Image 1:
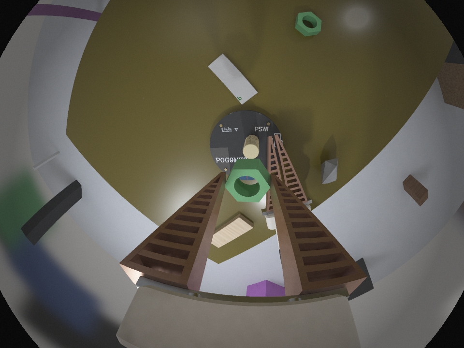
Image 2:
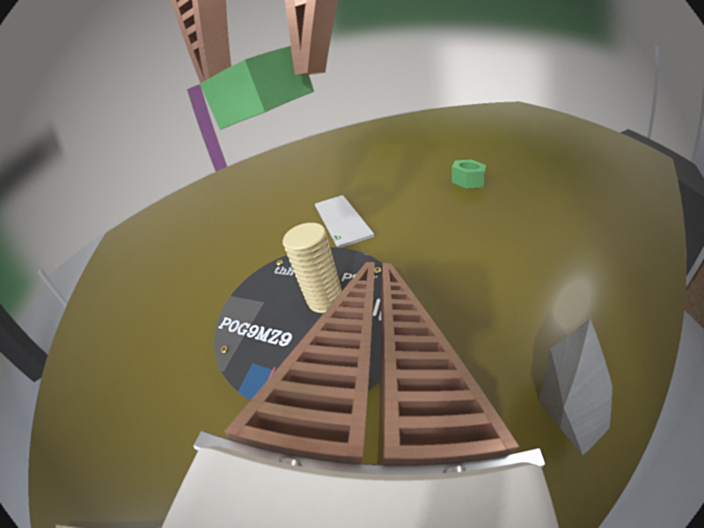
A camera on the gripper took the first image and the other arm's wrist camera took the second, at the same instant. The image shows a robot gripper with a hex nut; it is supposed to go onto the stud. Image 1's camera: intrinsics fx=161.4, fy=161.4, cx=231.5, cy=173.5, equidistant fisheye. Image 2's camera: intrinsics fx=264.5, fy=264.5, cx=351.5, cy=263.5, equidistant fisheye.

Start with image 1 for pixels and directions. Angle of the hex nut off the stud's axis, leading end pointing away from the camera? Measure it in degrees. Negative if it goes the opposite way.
-5

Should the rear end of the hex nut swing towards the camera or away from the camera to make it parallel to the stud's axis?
towards

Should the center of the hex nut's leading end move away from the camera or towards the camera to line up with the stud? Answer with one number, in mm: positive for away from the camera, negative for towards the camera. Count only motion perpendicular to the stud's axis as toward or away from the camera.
-1.1

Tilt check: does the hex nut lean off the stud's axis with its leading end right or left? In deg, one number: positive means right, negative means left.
3

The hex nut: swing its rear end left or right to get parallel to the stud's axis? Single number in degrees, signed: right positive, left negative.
3

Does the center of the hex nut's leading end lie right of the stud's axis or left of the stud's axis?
right
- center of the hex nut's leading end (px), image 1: [249, 175]
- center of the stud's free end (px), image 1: [250, 151]
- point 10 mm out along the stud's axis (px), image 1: [250, 154]
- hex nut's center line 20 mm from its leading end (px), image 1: [246, 186]
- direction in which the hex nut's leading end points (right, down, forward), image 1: [0.21, -0.54, 0.82]
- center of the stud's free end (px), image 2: [303, 234]
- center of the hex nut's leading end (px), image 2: [266, 106]
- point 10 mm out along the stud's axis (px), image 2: [298, 218]
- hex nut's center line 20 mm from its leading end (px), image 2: [250, 64]
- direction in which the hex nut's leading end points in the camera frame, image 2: [0.24, 0.69, 0.68]
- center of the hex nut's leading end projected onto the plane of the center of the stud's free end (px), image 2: [305, 235]
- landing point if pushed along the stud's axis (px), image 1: [251, 152]

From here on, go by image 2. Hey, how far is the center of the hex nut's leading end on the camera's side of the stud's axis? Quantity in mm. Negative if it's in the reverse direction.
2.0

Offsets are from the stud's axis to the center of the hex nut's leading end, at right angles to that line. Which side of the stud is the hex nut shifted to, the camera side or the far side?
The camera side, 2.0 mm.
